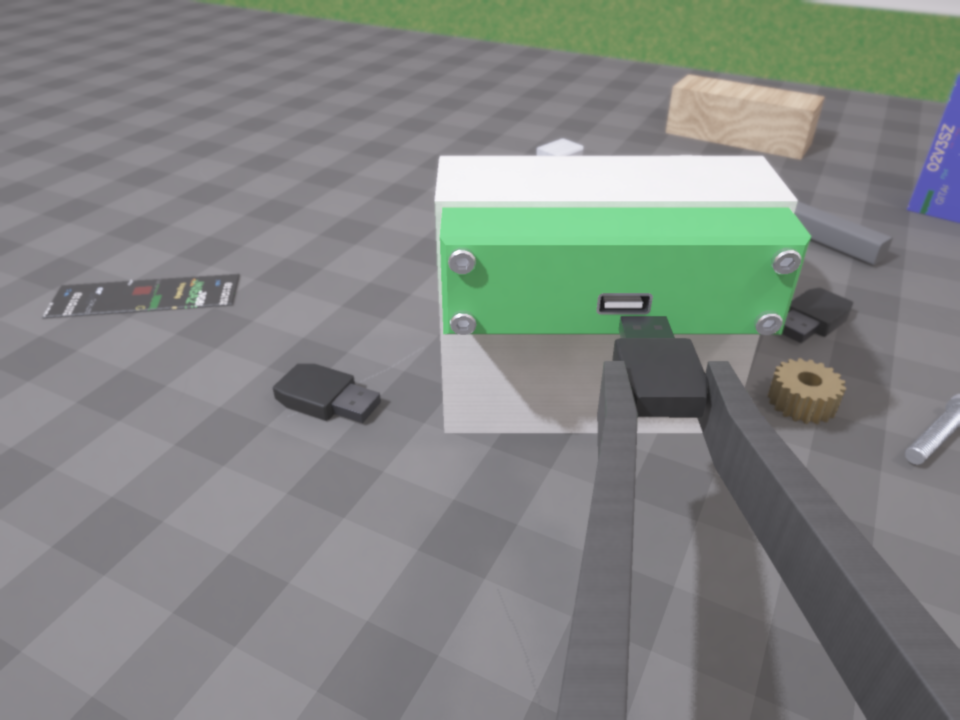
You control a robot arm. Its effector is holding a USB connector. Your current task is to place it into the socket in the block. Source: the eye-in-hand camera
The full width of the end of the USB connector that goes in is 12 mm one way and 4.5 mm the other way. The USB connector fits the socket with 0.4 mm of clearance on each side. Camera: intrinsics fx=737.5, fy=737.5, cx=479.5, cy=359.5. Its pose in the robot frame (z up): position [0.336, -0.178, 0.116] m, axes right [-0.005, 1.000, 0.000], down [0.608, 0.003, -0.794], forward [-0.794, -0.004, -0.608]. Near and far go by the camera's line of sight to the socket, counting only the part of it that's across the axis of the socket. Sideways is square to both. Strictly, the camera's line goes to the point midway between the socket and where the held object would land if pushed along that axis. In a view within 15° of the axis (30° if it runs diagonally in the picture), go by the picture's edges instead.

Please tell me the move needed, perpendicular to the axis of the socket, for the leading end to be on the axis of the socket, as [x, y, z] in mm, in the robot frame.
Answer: [0.0, -4.5, 3.6]
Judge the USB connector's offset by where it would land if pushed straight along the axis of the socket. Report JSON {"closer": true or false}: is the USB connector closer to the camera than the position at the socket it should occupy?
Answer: {"closer": false}
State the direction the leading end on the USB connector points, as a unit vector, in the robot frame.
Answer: [-1.00, 0.00, -0.04]
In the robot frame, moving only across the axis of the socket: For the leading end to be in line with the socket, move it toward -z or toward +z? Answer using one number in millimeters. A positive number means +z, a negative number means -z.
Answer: 4
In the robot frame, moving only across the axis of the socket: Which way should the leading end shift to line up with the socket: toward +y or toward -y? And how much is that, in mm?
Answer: -y, 5 mm
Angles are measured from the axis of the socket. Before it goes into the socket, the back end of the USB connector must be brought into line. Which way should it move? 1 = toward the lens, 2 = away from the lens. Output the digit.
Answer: 2
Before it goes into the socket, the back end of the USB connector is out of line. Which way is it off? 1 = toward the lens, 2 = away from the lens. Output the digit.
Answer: 1
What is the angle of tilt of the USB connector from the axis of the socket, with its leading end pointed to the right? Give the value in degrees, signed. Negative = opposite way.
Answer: -1
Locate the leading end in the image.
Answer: [642, 323]
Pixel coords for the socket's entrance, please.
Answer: [624, 303]
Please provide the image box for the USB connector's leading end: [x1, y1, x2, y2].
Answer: [618, 315, 666, 330]
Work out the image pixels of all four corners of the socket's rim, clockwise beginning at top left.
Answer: [600, 295], [650, 295], [647, 312], [598, 312]
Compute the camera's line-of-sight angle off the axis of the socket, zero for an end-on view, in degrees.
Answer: 35°
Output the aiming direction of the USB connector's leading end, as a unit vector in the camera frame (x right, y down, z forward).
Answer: [0.00, -0.58, 0.82]
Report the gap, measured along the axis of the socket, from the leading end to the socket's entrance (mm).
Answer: 3 mm
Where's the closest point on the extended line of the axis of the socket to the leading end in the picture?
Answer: [626, 311]
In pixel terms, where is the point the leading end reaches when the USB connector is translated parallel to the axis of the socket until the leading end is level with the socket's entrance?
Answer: [640, 315]
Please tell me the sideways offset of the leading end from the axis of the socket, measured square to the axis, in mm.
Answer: 6 mm
